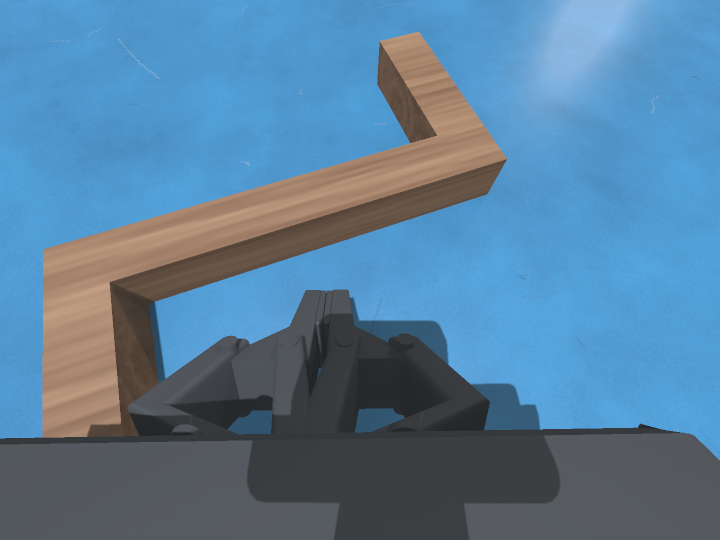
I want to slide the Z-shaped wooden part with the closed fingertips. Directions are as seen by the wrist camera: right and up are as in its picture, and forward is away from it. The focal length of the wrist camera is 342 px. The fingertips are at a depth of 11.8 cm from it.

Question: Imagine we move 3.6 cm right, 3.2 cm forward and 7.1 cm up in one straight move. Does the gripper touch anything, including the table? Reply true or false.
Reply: true

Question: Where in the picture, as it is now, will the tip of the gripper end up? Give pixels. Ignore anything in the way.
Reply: (417, 139)
